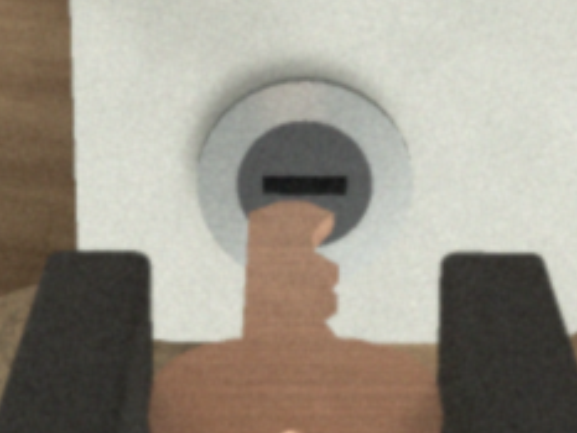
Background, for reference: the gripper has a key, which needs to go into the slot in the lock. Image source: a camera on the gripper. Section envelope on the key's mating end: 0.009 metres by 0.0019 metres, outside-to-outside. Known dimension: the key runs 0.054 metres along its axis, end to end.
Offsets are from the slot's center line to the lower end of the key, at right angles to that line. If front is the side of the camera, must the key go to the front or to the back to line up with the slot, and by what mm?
To the back, 2 mm.

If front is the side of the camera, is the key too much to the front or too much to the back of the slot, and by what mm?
Too much to the front, 2 mm.

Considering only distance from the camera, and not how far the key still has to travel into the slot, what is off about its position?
It is too close to the camera

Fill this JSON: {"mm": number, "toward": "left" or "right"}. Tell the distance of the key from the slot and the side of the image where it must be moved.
{"mm": 1, "toward": "right"}

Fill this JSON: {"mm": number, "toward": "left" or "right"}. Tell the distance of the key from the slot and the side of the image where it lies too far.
{"mm": 1, "toward": "left"}
